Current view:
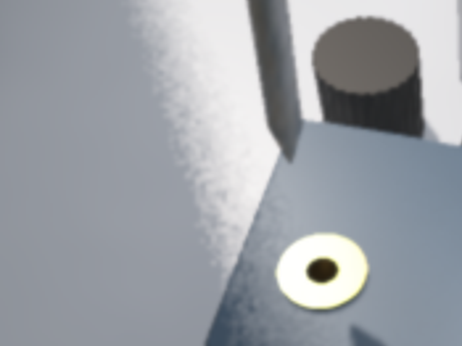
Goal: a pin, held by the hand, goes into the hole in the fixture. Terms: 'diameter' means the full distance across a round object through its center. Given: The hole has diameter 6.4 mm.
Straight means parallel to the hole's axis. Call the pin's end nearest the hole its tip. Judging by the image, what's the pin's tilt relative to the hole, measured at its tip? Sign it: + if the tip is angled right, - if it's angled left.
-4°

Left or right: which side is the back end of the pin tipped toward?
Right

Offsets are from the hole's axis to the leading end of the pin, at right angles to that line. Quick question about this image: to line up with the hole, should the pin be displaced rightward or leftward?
It should be displaced rightward.

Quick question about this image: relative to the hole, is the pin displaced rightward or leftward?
It's displaced leftward.

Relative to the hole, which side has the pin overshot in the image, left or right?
Left

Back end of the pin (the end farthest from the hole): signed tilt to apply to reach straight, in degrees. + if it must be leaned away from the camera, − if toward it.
-3°

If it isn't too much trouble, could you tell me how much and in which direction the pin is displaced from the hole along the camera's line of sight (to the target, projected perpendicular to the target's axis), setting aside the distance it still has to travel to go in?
6 mm away from the camera

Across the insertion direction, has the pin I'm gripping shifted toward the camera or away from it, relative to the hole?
It has shifted away from the camera.
